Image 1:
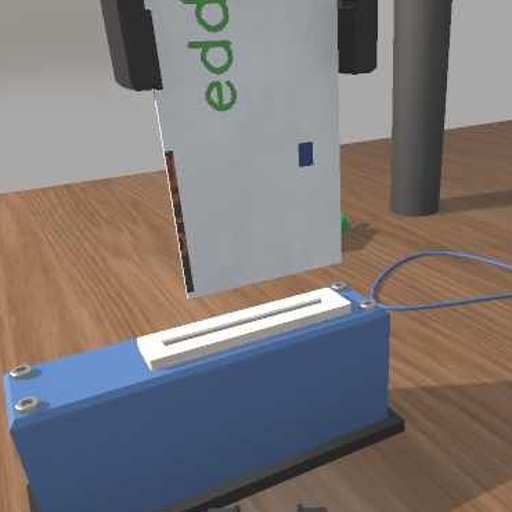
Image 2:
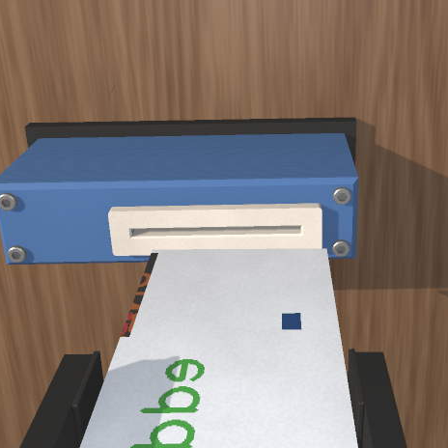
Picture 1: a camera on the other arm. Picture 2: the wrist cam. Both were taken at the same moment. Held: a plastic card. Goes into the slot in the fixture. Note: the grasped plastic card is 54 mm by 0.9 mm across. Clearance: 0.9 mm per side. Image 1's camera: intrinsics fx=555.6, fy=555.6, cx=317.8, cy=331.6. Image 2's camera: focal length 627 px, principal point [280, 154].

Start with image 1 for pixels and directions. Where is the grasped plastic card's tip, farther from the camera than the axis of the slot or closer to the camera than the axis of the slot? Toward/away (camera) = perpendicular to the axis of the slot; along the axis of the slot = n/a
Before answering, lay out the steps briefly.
Image 1: tip at [269, 279], slot at [248, 319]
Image 2: tip at [239, 249], slot at [216, 232]
Let g be the gap along the axis, d the offset away from image 1's camera, and s the offset to the right in image 1
s ≈ 7.7 mm
In image 1 it looks 12.2 mm out along the axis: 0.89 g + 0.45 d - 0.01 s = 12.2
In image 2 it looks 4.2 mm out along the axis: 0.47 g - 0.87 d + 0.15 s = 4.2
Solving: g = 12.2 mm, d = 3.1 mm
Final answer: farther
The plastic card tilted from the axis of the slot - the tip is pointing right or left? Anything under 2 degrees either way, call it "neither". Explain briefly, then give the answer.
Tip at [269, 279]
50 mm back along its center line: [255, 114]
If it were straight, that would be at [255, 114]
The difference has a component of 0.0 px left
At about 3.59 px/mm, that's 0.0 / 3.59 = 0.0 mm
Its back end leans asin(0.0 / 50) = 0° that way
Final answer: neither
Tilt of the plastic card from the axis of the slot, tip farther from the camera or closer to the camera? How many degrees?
0 degrees
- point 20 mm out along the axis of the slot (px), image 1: [242, 262]
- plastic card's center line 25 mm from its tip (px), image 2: [234, 295]
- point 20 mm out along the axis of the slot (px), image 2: [210, 263]
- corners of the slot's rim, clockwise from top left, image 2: [130, 230], [301, 226], [301, 234], [131, 237]
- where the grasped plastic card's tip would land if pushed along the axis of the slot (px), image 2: [241, 231]
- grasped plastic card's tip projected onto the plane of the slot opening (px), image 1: [271, 313]
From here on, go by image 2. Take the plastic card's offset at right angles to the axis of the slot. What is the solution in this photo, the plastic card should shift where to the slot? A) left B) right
A
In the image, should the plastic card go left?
Yes
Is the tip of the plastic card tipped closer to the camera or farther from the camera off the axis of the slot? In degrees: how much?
0 degrees
